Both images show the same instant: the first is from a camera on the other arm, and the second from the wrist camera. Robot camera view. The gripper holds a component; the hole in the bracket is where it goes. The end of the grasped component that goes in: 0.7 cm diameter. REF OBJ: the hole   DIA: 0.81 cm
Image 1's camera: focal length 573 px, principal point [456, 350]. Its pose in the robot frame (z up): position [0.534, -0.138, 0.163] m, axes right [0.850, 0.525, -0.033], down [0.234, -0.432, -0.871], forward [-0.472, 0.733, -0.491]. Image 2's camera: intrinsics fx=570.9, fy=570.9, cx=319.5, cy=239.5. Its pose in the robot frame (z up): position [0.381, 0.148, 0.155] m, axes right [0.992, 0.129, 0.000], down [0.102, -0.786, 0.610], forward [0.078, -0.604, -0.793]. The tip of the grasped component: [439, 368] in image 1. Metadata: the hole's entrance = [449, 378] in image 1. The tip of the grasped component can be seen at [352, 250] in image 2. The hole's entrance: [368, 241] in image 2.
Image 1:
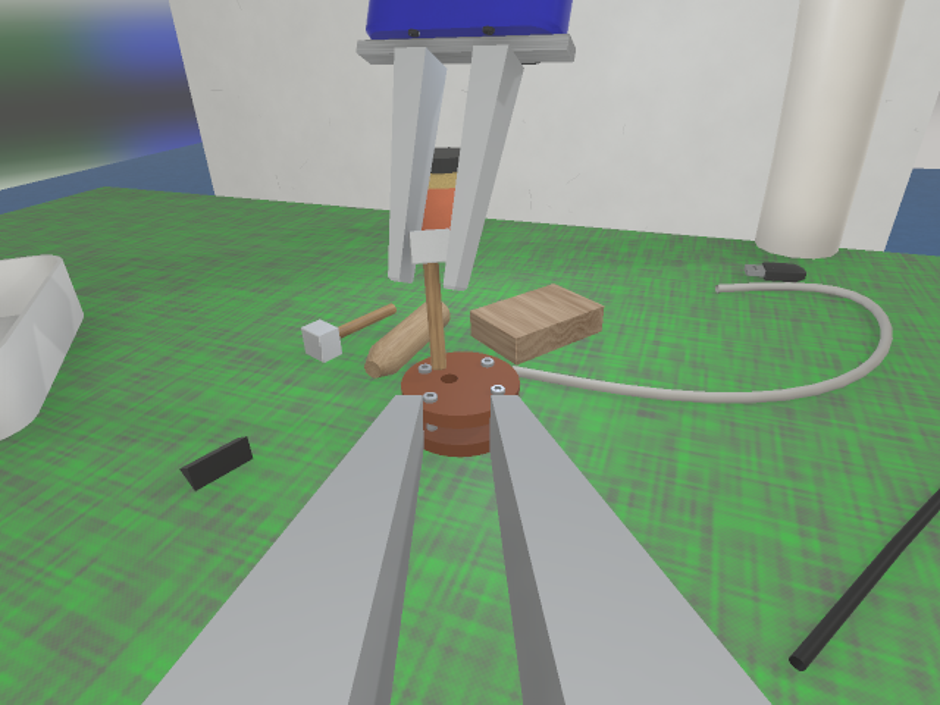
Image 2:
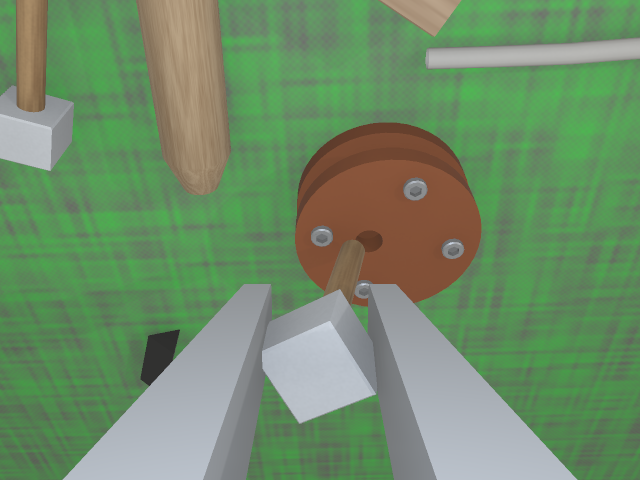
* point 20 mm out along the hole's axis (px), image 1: [447, 340]
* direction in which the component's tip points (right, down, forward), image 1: [0.07, 0.98, 0.18]
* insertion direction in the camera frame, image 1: [0.03, 0.87, 0.49]
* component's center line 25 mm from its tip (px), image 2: [340, 288]
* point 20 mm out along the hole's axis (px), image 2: [374, 287]
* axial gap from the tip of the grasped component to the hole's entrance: 4.3 mm
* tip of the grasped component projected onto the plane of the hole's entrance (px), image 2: [352, 241]
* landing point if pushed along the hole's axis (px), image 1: [439, 376]
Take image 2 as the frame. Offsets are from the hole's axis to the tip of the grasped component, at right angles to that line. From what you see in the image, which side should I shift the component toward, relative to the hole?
The right
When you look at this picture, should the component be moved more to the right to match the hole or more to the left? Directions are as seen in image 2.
right
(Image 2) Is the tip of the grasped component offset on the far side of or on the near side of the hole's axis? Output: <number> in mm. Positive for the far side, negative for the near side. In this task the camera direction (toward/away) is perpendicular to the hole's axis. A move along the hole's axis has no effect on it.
-0.6
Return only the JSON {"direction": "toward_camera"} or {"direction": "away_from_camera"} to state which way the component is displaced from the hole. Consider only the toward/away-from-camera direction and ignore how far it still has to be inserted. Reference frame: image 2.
{"direction": "toward_camera"}
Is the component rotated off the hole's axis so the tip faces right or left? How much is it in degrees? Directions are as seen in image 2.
8° right
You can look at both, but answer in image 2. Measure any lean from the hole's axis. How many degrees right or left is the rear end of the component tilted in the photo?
8° left.
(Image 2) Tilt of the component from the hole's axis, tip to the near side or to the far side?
far side
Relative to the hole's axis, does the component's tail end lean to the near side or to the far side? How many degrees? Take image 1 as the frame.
19° to the far side
